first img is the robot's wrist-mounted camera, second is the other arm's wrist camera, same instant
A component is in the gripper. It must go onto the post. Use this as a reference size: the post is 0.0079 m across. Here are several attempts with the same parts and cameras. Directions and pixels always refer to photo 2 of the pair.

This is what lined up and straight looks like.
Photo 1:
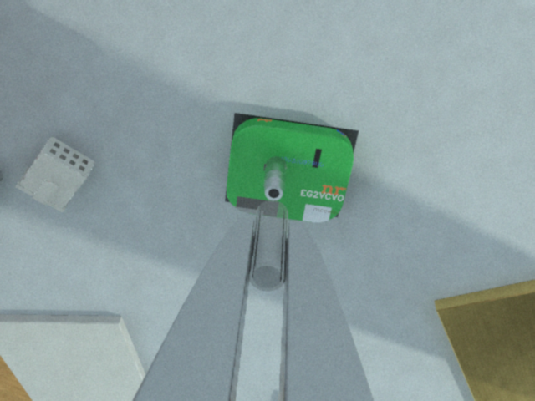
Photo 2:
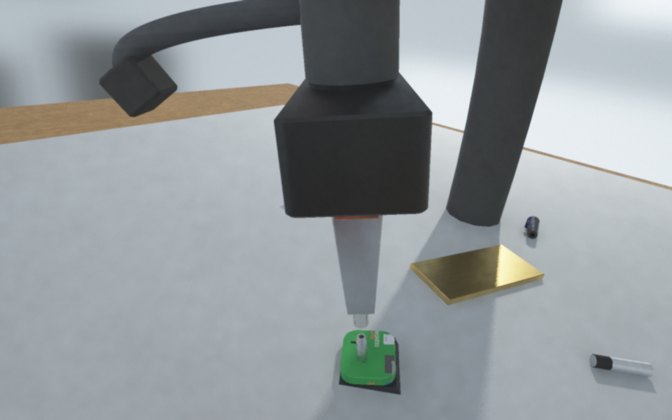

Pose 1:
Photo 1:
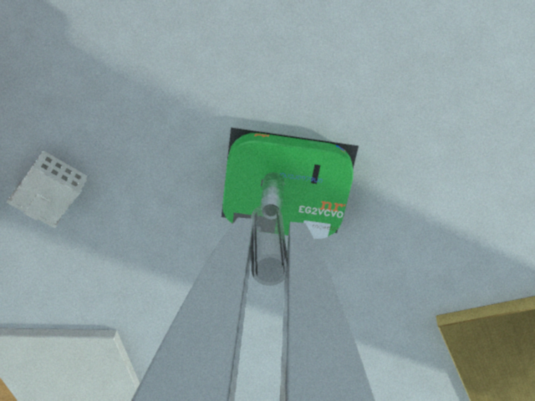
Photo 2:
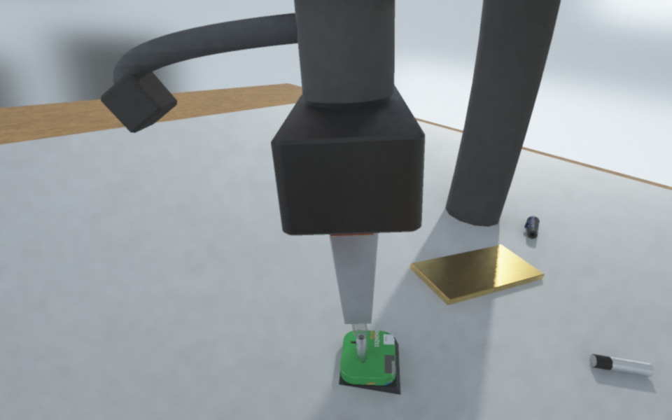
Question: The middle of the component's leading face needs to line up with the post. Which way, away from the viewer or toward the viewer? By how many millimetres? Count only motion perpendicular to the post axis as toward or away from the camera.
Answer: away, 1.3 mm
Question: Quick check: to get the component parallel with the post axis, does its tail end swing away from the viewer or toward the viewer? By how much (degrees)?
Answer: toward, 4°
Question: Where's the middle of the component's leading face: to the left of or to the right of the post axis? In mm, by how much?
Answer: left, 0.1 mm
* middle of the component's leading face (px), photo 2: [361, 333]
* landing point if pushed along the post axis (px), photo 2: [361, 337]
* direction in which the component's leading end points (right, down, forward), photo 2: [0.19, 0.91, 0.36]

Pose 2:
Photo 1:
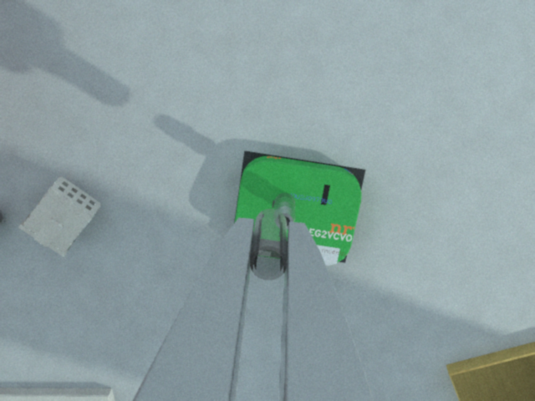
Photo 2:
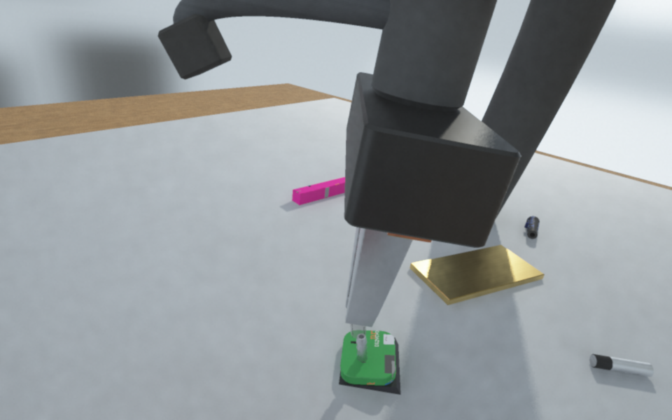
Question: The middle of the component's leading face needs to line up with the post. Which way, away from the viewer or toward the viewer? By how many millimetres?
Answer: away, 4.7 mm
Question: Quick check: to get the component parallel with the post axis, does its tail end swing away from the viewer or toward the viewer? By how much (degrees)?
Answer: 0°
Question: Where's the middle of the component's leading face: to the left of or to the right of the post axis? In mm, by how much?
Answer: left, 1.9 mm
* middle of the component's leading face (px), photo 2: [358, 333]
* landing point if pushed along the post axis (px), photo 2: [358, 341]
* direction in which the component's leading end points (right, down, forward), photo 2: [0.08, 0.90, 0.43]

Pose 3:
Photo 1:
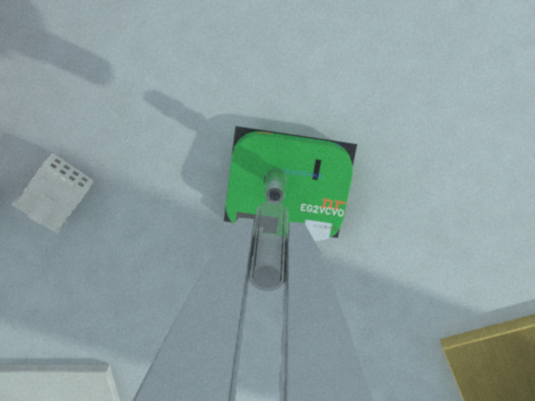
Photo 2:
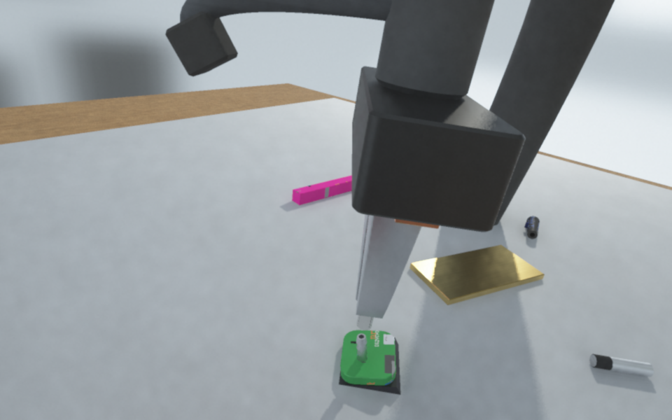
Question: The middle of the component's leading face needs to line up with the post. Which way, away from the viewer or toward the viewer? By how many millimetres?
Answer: away, 0.4 mm
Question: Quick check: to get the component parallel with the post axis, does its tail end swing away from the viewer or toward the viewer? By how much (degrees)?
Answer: 0°
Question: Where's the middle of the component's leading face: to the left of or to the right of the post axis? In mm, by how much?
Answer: right, 2.0 mm
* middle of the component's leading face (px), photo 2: [363, 325]
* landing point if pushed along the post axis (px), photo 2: [364, 336]
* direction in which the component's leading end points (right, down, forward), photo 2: [-0.15, 0.89, 0.44]
